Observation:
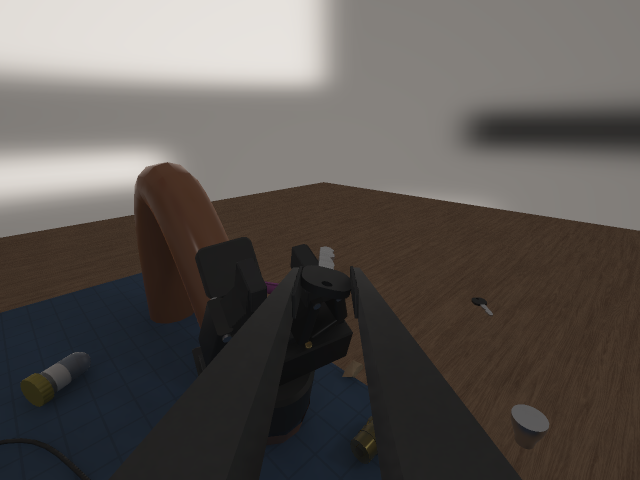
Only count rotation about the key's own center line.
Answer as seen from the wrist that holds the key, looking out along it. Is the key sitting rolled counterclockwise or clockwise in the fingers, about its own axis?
clockwise

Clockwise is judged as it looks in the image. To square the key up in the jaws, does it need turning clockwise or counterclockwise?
counterclockwise

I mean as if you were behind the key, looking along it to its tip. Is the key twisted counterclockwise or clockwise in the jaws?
clockwise

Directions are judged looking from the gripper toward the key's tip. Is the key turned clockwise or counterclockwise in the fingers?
clockwise
